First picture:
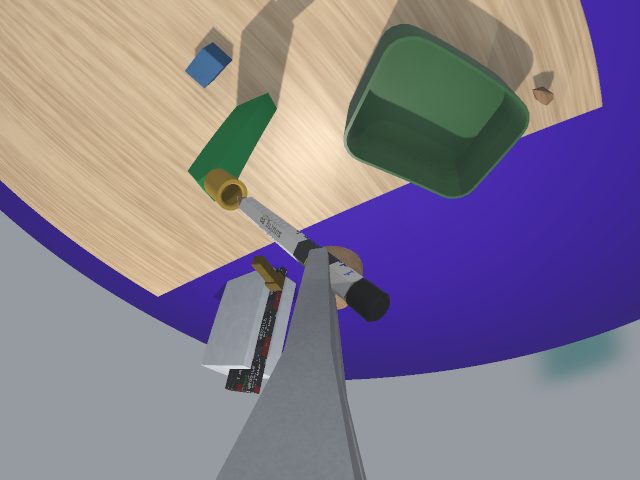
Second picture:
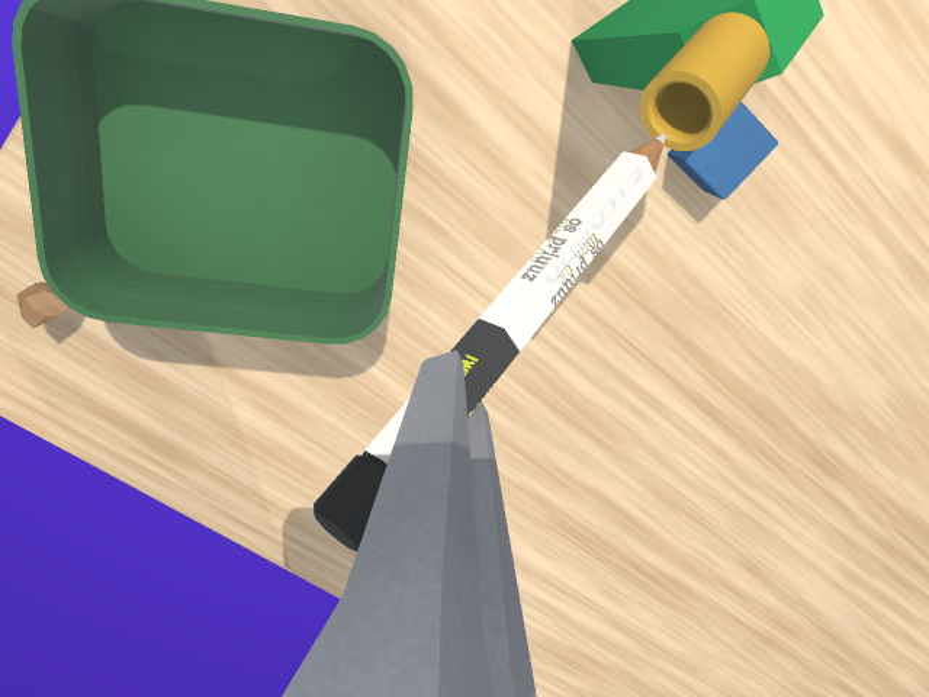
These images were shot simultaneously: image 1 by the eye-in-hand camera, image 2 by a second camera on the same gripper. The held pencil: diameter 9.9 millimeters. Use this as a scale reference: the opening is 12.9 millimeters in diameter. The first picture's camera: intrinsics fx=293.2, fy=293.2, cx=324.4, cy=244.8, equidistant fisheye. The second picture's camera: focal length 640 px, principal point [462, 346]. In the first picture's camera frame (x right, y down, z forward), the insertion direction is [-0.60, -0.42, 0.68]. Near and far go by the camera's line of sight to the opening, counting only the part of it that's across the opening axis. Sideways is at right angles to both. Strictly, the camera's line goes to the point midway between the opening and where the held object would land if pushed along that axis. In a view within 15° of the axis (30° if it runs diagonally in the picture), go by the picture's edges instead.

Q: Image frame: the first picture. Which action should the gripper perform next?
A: Move the held pencil 1.2 mm toward the bottom of the picture. Then guide it straight in.
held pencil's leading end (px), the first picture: [237, 197]
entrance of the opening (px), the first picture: [232, 195]
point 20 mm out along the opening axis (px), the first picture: [246, 206]
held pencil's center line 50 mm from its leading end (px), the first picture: [281, 232]
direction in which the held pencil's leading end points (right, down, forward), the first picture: [-0.60, -0.42, 0.68]
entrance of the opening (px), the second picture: [679, 112]
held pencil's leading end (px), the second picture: [663, 136]
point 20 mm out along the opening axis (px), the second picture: [639, 160]
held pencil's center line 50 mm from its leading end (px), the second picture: [545, 279]
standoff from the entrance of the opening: 8.1 mm
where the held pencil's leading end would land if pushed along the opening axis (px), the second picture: [678, 117]
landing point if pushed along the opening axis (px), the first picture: [232, 193]
